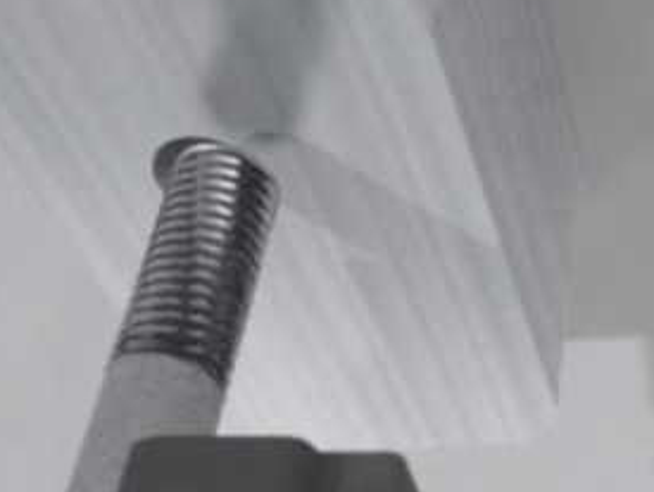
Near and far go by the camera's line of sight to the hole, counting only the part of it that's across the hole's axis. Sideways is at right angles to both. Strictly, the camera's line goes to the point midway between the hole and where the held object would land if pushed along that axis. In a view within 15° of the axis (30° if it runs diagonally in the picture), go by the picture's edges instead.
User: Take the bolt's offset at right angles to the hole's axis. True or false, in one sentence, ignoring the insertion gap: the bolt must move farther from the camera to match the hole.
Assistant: True, it must move farther from the camera.

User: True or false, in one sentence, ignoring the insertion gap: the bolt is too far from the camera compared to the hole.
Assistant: False, it is not too far from the camera.

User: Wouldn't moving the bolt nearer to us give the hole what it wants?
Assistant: No

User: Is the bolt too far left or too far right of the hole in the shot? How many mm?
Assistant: Right, 0.8 mm

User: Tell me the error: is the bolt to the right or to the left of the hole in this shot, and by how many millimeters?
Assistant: To the right, 0.8 millimeters

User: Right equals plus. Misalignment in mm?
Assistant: 0.8 mm
